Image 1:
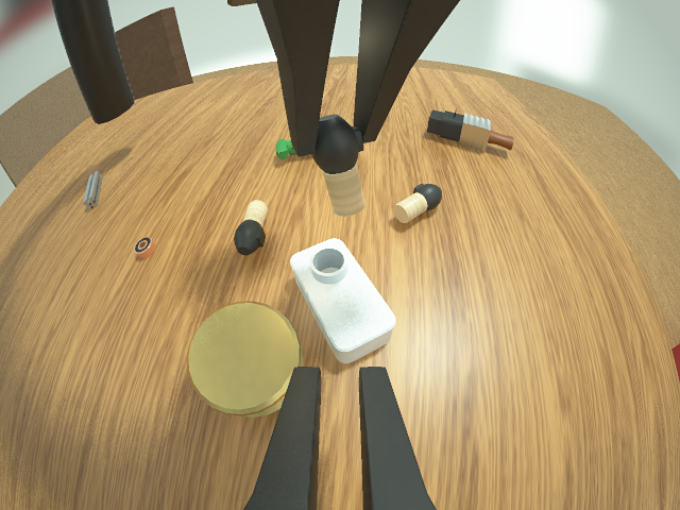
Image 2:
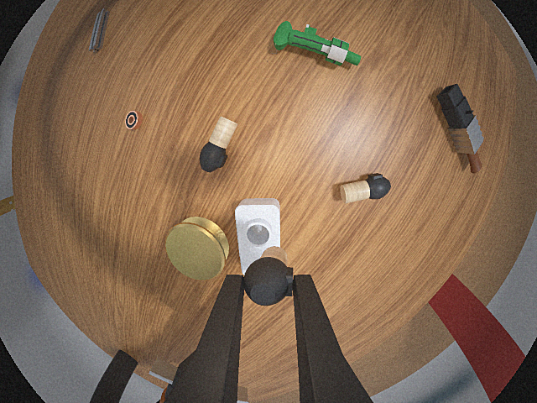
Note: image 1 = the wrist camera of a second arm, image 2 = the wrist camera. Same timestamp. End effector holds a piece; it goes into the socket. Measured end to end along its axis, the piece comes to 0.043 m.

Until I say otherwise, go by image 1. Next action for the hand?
Tilt the piece's rear end 9° right and 12° to the near side, pivoting on its tip. Shift the piece 12.2 mm left and 5.5 mm to the near side. Then slide it straight in.

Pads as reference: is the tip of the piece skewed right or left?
Right
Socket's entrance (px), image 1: (328, 260)
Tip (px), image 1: (349, 207)
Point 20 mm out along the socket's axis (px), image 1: (325, 234)
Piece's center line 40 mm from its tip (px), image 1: (328, 124)
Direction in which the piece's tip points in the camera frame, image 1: [0.22, 0.75, 0.62]
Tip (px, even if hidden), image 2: (274, 258)
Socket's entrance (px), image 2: (258, 235)
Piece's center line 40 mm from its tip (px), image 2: (264, 290)
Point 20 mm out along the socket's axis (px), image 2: (254, 248)
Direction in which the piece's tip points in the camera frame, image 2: [0.13, -0.02, 0.99]
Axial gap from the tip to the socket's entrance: 31.2 mm
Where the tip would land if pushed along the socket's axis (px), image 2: (276, 234)
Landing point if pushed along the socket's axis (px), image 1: (350, 250)

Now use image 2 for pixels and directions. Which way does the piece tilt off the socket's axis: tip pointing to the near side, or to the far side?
Far side

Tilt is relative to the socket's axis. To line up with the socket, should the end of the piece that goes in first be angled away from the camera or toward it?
toward

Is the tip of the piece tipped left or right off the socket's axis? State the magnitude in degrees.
Right, 6°

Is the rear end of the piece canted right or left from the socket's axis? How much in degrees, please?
Left, 6°
